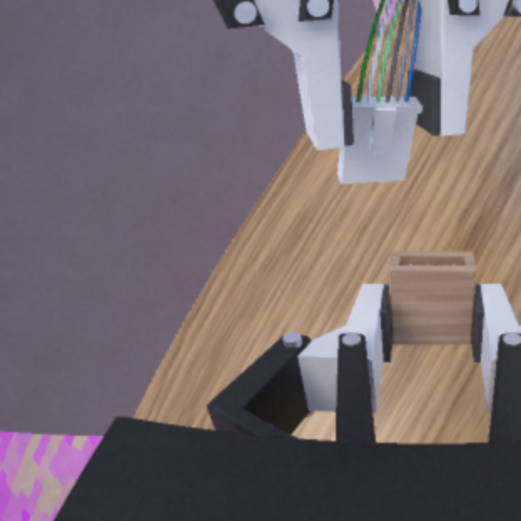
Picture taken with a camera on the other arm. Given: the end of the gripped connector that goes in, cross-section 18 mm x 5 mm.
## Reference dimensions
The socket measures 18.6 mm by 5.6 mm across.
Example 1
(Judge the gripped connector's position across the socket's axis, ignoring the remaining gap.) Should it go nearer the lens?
Yes

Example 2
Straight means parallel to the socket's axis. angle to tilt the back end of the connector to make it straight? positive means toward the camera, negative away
-16°

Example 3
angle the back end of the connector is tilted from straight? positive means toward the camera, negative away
+16°

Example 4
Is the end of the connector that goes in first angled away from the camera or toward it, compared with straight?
away

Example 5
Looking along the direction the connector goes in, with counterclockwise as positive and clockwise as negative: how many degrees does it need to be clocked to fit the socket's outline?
-21°

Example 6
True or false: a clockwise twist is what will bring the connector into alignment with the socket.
True

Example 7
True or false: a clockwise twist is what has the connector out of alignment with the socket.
False

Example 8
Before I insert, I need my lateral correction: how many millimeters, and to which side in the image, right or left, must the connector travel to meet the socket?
16 mm, right

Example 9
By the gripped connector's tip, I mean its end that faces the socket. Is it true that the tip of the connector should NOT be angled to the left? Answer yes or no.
yes
